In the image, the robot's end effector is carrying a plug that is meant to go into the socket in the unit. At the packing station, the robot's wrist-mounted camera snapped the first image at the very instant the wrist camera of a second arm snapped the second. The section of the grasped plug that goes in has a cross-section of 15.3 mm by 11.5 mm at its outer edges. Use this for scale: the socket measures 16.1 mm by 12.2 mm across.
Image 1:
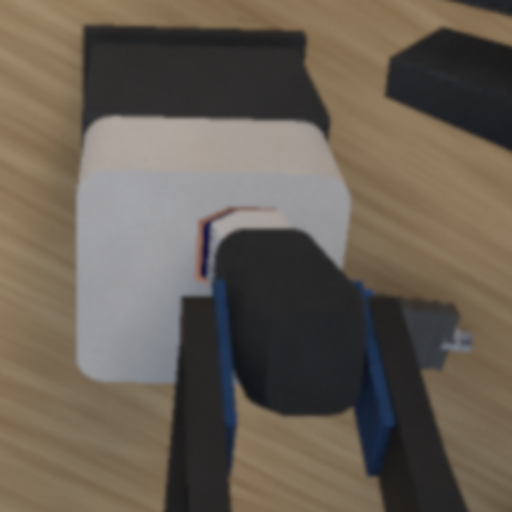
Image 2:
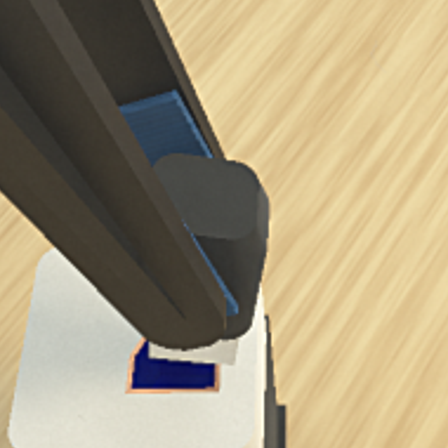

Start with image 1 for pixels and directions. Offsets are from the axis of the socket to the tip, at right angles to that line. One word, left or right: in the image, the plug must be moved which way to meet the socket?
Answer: left

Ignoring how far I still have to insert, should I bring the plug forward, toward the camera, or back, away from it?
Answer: I should bring it back.

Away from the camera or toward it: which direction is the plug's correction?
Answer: Away from the camera.

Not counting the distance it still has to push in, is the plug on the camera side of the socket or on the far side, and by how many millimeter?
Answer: On the camera side, 5.0 mm.

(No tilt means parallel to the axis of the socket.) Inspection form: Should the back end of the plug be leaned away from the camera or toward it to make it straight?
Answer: The back end should be leaned 8° away from the camera.

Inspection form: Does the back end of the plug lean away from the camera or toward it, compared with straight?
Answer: The back end leans 8° toward the camera.

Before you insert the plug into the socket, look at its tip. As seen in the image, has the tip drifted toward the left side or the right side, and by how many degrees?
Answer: The left side, 9 degrees

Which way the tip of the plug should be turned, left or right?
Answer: It should be turned to the right.
